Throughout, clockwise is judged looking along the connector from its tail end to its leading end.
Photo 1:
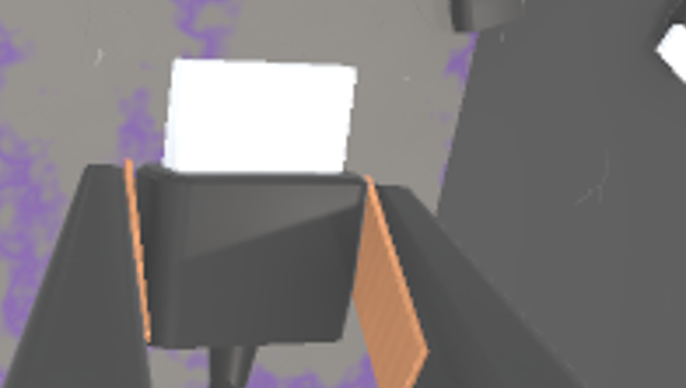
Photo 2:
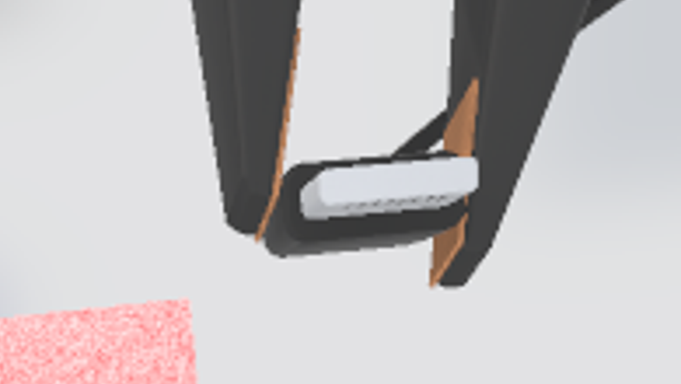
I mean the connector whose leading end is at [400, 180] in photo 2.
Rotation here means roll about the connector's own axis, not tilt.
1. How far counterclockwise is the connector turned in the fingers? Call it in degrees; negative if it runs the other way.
-18.3
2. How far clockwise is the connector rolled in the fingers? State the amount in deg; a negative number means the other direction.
18.3
